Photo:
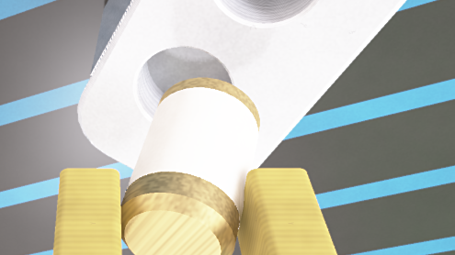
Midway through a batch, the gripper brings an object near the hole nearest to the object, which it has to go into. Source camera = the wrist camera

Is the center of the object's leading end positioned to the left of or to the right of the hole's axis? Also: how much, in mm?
Right, 6 mm
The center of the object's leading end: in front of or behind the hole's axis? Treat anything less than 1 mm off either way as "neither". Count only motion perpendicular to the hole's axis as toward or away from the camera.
In front
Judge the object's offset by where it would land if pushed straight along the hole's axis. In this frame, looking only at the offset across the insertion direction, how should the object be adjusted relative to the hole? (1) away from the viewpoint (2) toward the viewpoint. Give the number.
1
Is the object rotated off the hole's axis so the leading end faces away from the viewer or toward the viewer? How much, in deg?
Toward, 7.9 degrees
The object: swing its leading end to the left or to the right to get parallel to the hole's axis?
Left
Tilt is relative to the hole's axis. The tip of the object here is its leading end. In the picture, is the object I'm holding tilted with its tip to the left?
No
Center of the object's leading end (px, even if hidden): (209, 113)
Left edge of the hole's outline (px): (136, 80)
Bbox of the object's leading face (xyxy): [169, 79, 251, 143]
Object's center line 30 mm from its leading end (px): (177, 223)
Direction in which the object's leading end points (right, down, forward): [0.28, -0.71, 0.64]
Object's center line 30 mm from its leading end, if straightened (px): (186, 208)
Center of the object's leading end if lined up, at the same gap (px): (173, 123)
